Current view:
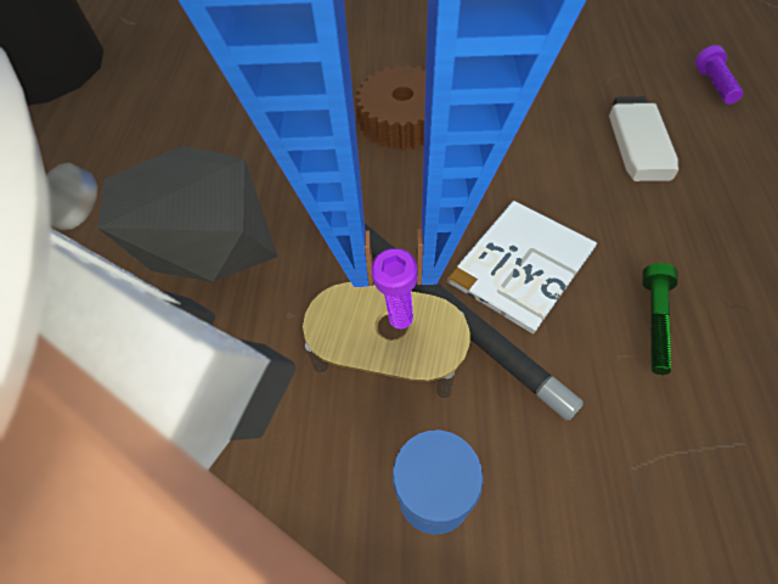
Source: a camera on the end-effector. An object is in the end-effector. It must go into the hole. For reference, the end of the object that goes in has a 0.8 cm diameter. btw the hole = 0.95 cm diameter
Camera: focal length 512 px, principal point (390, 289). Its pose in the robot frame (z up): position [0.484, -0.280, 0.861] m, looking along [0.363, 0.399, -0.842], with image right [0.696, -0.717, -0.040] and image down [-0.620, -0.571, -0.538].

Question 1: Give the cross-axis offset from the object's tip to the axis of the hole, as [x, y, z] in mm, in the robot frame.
[-3.2, 1.2, 0.0]

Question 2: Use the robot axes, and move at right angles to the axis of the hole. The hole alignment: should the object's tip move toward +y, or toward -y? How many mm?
+y, 1.2 mm

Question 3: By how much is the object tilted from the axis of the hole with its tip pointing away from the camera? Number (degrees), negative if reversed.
3

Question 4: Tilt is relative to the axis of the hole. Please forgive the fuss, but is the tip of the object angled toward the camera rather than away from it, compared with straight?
No

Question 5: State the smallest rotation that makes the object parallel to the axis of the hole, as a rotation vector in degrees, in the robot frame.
[0, 4, 0]

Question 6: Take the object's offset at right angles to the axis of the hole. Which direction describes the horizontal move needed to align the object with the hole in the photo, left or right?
Left

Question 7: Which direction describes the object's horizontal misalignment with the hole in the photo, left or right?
Right

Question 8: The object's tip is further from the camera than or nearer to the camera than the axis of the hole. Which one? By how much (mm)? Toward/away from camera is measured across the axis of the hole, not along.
further, 1.4 mm

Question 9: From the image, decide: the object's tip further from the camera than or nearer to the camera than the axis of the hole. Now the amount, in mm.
further, 1.4 mm

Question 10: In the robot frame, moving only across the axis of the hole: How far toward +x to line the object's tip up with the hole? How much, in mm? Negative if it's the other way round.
-3.2
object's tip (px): (401, 318)
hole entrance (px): (391, 325)
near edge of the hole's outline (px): (392, 338)
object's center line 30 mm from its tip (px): (394, 269)
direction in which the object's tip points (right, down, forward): [0.08, 0.49, 0.87]
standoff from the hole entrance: 1.6 mm
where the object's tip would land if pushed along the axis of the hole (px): (401, 320)
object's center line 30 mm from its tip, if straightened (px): (398, 264)
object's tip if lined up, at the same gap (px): (391, 322)
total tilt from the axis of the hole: 4 degrees
